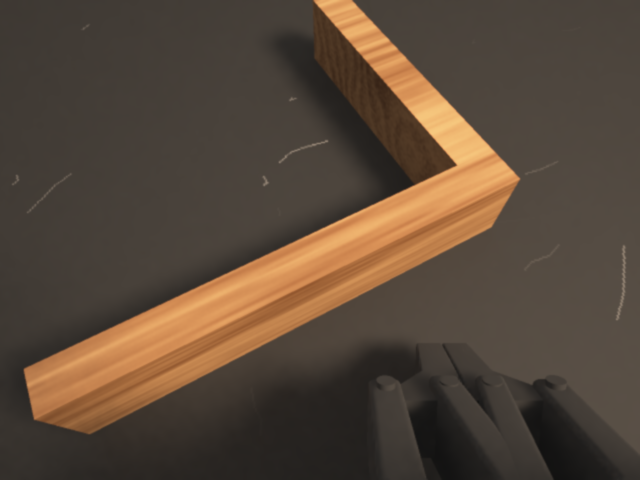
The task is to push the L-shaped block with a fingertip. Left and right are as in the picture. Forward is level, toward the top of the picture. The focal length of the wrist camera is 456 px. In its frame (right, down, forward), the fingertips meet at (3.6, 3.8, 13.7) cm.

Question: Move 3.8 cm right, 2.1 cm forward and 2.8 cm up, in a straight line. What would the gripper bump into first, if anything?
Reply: Nothing

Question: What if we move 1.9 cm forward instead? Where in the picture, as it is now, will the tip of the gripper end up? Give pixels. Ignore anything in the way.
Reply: (432, 306)

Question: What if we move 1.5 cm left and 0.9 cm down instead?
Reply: (386, 374)
